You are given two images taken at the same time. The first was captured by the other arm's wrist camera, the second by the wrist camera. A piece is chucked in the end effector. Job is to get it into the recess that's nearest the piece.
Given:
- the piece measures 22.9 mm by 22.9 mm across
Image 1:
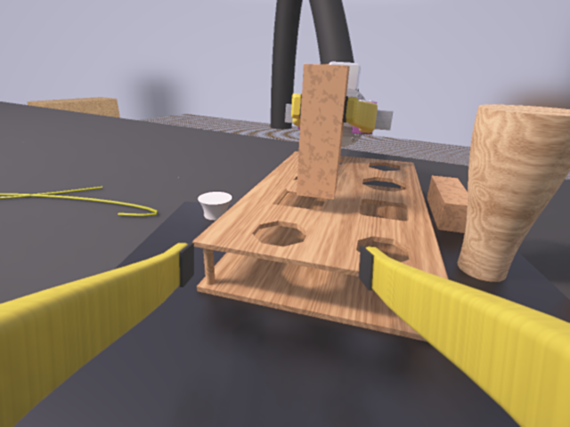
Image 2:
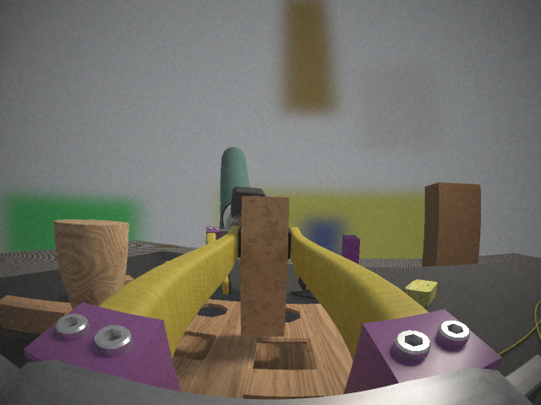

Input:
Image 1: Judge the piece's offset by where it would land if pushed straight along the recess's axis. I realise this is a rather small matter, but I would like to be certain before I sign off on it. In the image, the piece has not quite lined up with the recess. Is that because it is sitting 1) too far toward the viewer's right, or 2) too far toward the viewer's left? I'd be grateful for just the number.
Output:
1
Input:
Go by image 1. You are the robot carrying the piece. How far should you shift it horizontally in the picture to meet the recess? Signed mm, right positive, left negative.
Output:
-9.3 mm
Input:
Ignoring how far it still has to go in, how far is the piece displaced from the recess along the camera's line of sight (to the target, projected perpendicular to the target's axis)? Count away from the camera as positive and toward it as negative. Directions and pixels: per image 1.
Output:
-12.6 mm
